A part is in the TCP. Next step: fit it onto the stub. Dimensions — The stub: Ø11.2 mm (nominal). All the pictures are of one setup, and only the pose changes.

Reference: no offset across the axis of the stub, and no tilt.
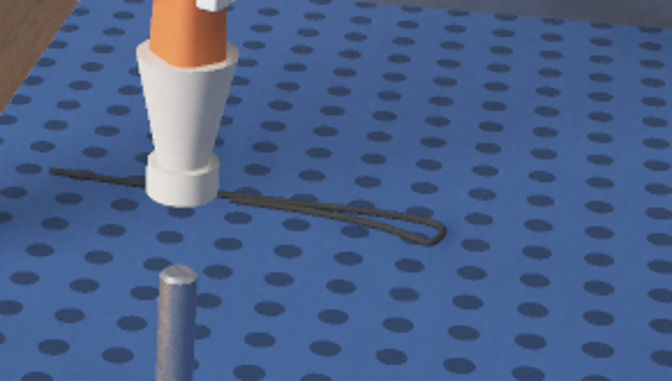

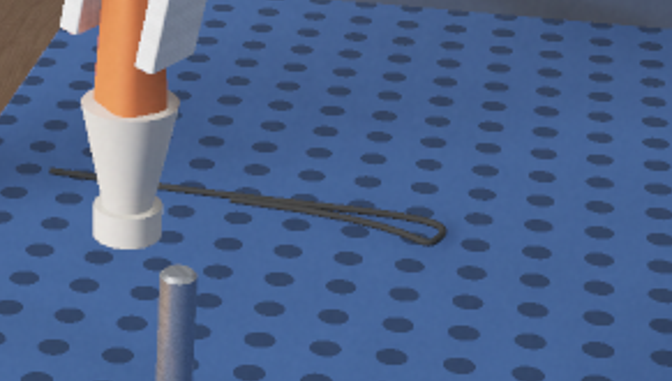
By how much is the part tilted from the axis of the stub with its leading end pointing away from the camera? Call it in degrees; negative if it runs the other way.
0
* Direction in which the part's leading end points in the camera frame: [0.00, 0.87, 0.49]

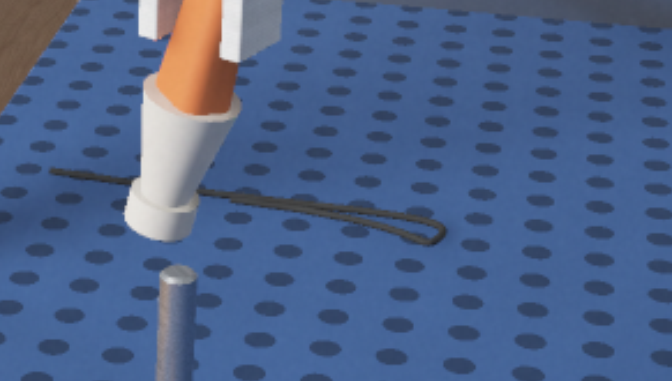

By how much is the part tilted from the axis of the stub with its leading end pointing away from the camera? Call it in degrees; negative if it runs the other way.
4
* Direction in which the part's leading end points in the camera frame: [-0.19, 0.81, 0.56]

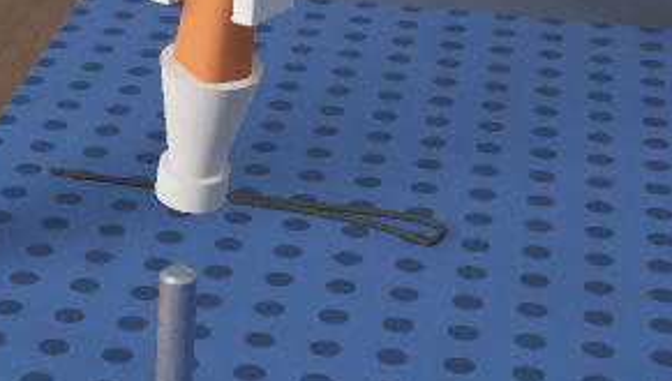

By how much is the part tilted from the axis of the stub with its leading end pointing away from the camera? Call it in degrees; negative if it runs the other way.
6
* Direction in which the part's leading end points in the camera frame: [-0.09, 0.80, 0.59]

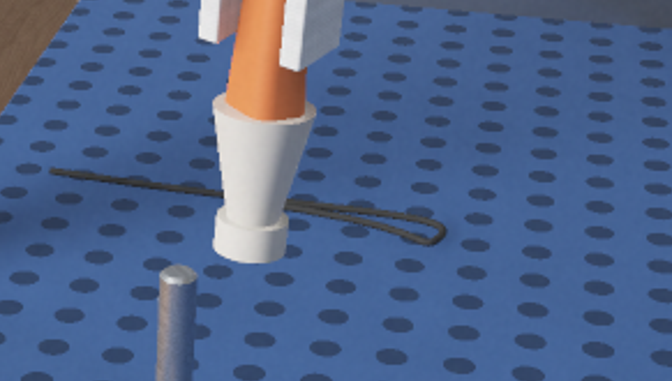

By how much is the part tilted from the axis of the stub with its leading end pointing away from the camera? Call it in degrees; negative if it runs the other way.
-4
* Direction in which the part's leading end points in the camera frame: [-0.05, 0.90, 0.43]

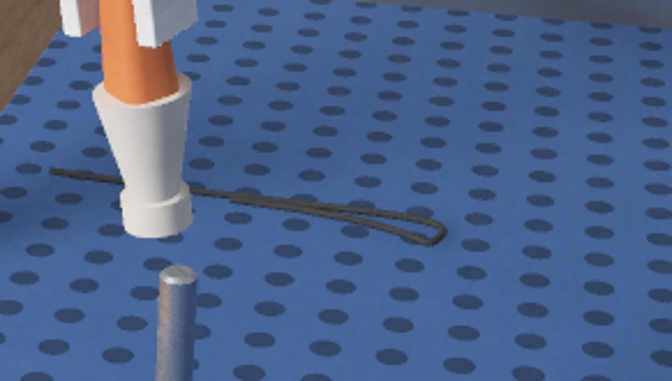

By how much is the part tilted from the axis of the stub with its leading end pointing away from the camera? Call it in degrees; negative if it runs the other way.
0
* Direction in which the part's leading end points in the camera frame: [0.14, 0.87, 0.47]

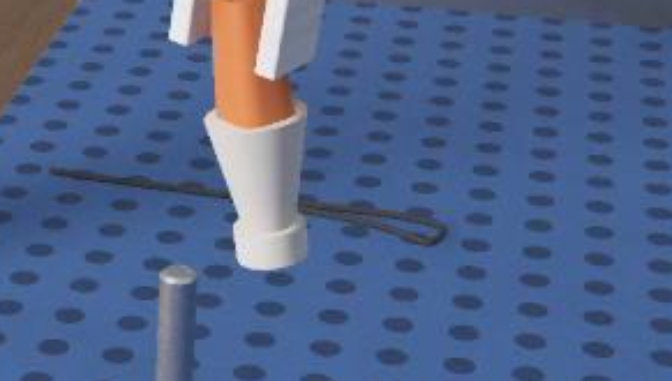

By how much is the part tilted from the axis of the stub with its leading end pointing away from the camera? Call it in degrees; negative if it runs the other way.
-4
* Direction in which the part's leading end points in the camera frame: [0.16, 0.90, 0.41]

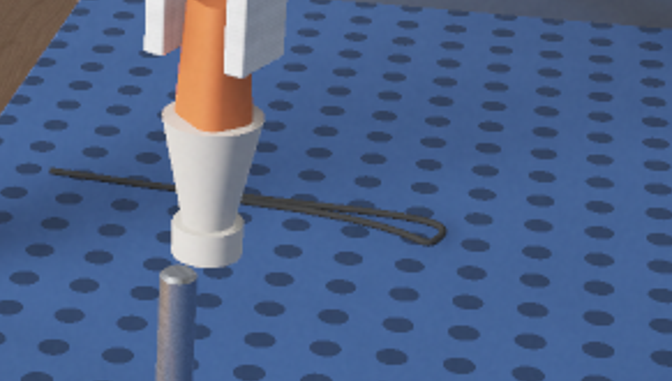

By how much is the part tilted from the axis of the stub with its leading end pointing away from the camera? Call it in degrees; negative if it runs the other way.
0
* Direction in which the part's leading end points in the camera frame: [0.00, 0.87, 0.49]
